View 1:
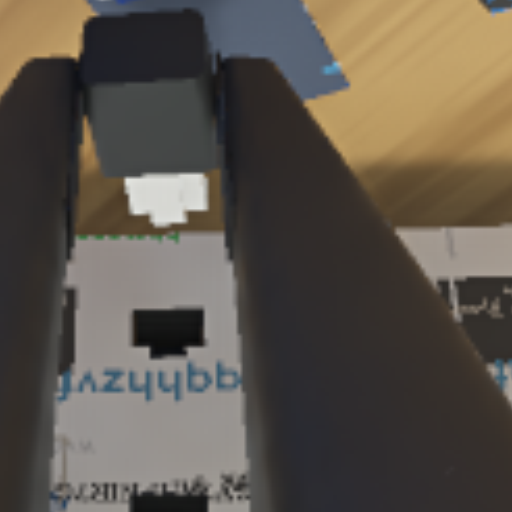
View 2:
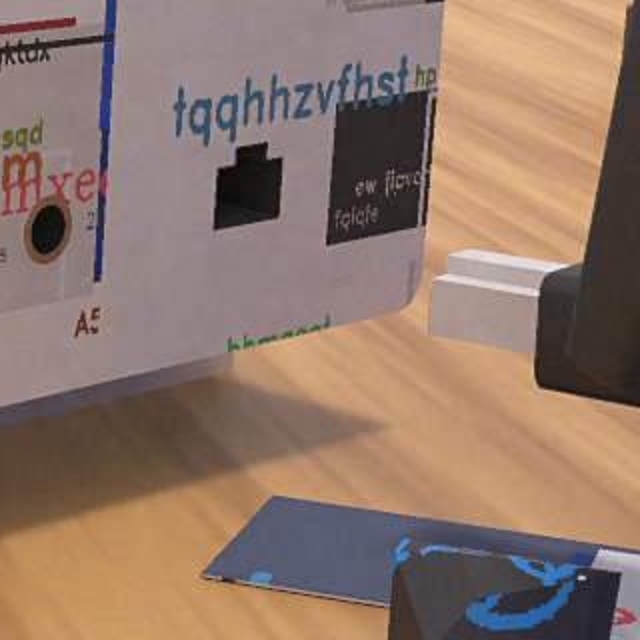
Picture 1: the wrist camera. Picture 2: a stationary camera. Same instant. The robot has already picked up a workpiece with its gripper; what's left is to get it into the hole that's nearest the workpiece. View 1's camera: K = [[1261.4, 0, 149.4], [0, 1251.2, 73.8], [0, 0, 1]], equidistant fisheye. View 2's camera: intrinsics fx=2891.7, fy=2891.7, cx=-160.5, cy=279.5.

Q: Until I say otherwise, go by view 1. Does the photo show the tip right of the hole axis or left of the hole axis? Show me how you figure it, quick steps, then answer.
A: Tip at (169, 195), hole at (168, 327)
Gap along the axis ≈ 31.4 mm
Pushed straight in, it lands at (171, 294)
Its miss has a component of 4.2 px right
Scale that way ≈ 5.63 px/mm
Offset = 4.2 / 5.63 = 0.7 mm
Answer: right

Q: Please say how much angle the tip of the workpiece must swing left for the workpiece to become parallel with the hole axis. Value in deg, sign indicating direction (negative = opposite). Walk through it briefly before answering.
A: Tip at (169, 195)
30 mm back along its center line: (148, 79)
If it were straight, that would be at (166, 73)
The difference has a component of 17.7 px left
At about 7.15 px/mm, that's 17.7 / 7.15 = 2.5 mm
Its back end leans asin(2.5 / 30) = 5° that way, so its tip points right
Answer: 5

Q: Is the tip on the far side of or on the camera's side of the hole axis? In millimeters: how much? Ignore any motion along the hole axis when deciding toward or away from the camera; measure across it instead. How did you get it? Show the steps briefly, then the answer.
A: View 1: tip at (169, 195), hole at (168, 327)
View 2: tip at (454, 298), hole at (248, 193)
Let g be the gap along the axis, d the offset away from view 1's camera, and s the offset to the right in view 1
s ≈ 0.7 mm
In view 1 it looks 21.1 mm out along the axis: 0.48 g + 0.88 d = 21.1
In view 2 it looks 25.7 mm out along the axis: 0.8 g + 0.16 d - 0.58 s = 25.7
Solving: g = 31.2 mm, d = 6.9 mm
Answer: 6.9 mm to the far side

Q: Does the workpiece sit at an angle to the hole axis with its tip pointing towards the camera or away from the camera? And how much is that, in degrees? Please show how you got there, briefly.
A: If it were straight, the workpiece would be seen about 35° from end-on
It's seen about 34° from end-on
Its back end leans 35 - 34 = 1° towards the camera, so its tip points away from the camera
Answer: 1 degree away
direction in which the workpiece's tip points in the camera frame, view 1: [0.11, 0.62, 0.77]
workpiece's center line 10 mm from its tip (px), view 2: (532, 312)
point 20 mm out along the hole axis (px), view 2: (381, 222)
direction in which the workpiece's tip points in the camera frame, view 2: [-0.74, -0.15, 0.65]
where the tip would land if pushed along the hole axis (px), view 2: (241, 248)

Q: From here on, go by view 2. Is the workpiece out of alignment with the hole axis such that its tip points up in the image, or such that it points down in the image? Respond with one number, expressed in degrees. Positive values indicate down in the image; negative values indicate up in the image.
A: 3

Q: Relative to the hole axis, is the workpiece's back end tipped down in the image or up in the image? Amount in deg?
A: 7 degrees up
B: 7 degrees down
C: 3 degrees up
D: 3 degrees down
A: C

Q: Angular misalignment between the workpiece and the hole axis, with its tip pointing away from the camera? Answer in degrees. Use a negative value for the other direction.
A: -4
